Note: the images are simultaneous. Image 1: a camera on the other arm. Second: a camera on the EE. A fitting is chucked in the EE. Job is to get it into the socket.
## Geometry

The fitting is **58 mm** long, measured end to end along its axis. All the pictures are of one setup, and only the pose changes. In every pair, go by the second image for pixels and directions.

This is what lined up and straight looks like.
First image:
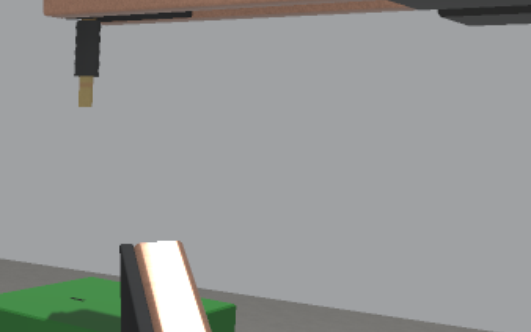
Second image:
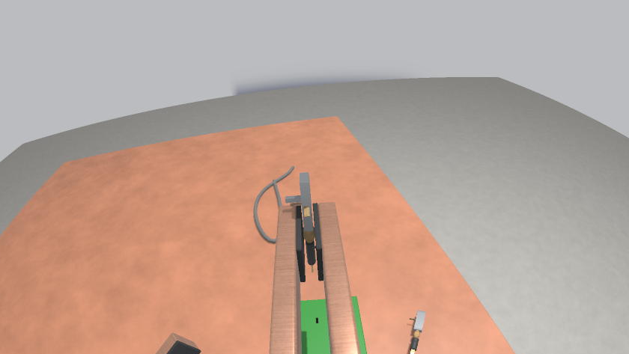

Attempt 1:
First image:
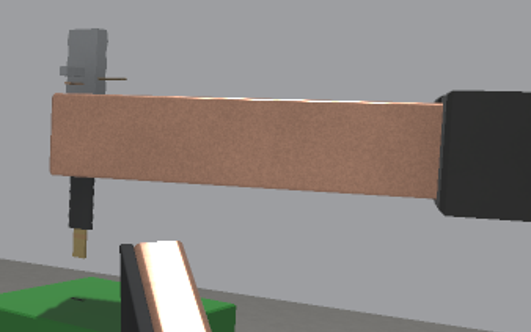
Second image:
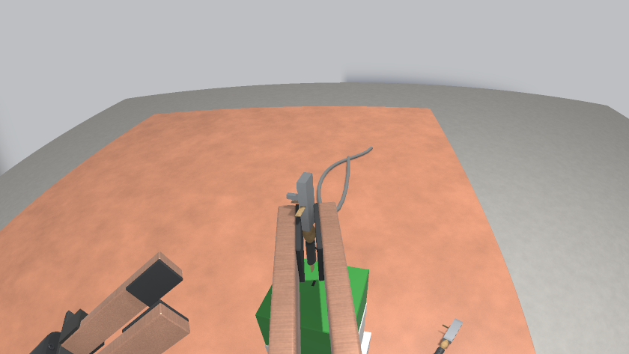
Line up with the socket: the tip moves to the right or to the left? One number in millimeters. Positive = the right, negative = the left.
0

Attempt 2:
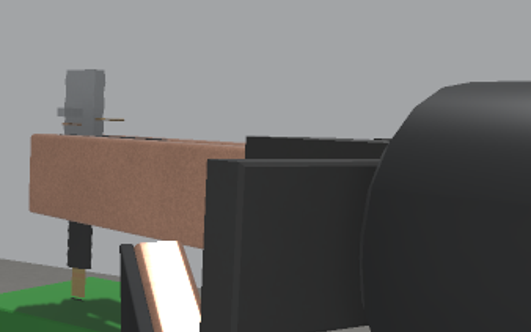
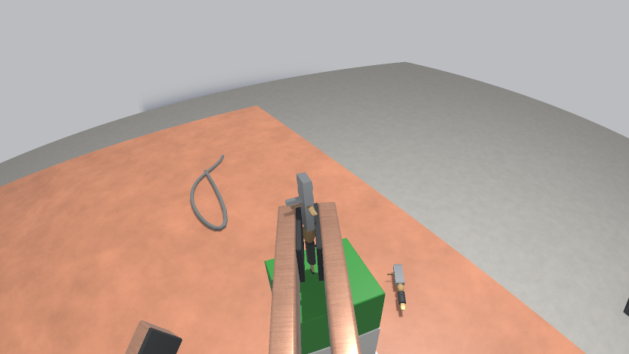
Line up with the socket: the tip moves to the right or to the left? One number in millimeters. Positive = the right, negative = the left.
0

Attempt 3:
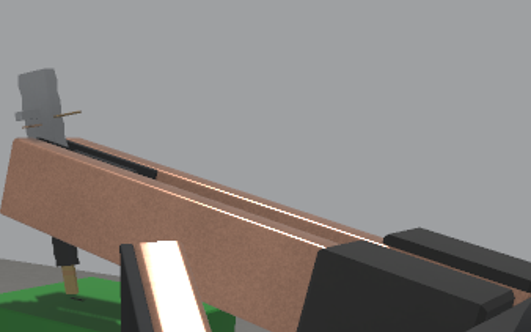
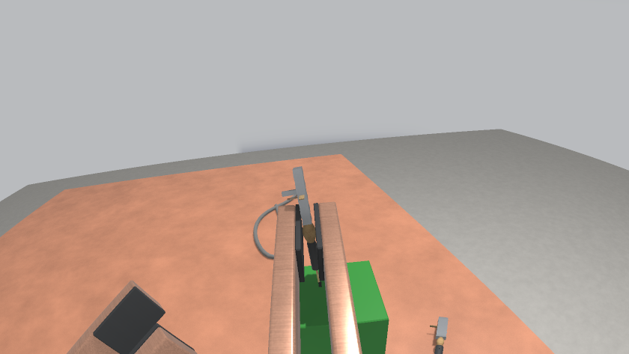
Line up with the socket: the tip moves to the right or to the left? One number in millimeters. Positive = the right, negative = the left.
0
